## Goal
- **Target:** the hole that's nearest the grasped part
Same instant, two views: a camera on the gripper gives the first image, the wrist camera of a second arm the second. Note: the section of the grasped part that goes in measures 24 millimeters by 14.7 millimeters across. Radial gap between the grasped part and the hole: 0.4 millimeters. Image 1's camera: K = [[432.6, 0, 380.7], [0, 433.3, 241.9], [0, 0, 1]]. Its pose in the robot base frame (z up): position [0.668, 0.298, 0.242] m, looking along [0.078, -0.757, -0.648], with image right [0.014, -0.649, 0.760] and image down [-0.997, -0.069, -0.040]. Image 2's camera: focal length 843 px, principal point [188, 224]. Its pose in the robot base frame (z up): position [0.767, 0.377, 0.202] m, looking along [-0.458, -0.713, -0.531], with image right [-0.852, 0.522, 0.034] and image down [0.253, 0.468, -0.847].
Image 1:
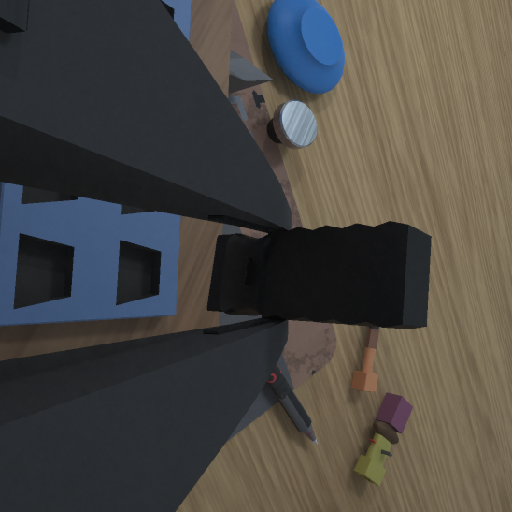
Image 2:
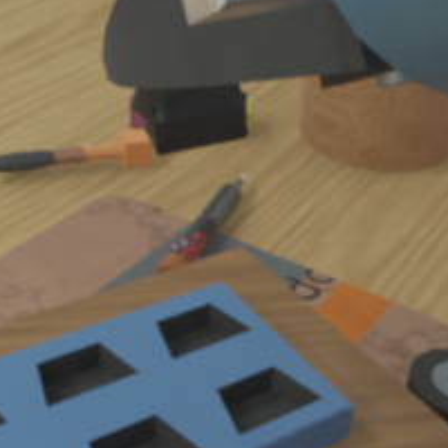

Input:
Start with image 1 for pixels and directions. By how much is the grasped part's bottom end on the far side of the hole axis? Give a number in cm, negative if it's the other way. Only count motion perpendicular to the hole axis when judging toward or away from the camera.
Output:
+0.81
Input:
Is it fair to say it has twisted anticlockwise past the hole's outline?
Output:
No
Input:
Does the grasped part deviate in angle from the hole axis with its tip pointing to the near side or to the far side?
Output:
Near side
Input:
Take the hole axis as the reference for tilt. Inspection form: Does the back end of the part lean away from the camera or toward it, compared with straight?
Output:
The back end leans 10° away from the camera.
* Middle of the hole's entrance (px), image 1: [139, 272]
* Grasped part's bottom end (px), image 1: [229, 275]
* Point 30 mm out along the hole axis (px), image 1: [173, 273]
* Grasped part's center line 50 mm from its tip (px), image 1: [355, 276]
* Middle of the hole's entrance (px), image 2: [198, 327]
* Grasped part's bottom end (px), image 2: [190, 139]
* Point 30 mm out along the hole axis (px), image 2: [202, 234]
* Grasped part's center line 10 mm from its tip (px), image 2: [188, 99]
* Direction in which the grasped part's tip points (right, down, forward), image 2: [0.06, 0.91, 0.40]
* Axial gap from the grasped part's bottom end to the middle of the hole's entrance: 5.28 cm
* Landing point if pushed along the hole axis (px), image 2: [183, 311]
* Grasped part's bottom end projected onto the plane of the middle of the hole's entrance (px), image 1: [160, 274]
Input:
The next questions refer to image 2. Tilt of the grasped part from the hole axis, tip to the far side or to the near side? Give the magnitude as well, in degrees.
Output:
Near side, 8 degrees
